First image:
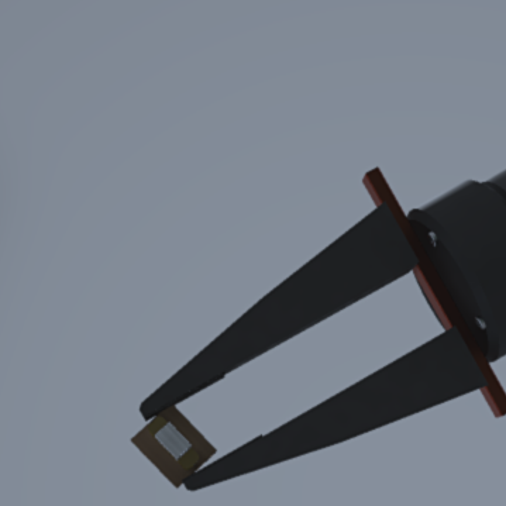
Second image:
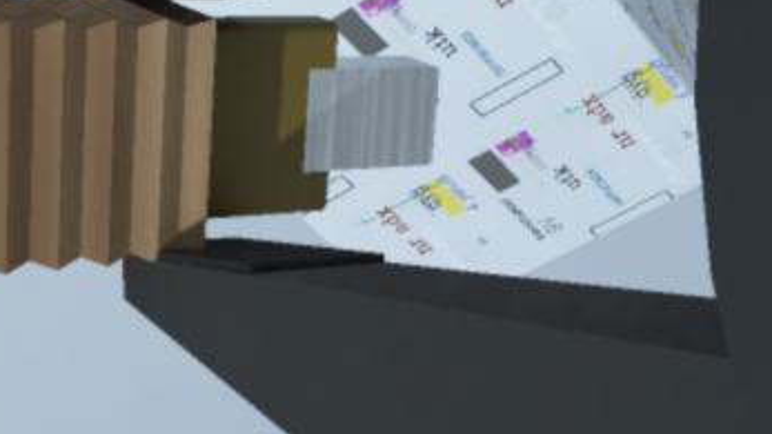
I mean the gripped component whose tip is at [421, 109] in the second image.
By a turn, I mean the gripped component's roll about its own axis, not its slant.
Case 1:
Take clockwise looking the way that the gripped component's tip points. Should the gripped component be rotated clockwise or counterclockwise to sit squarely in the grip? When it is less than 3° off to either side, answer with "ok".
Counterclockwise
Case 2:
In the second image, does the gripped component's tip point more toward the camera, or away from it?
Away
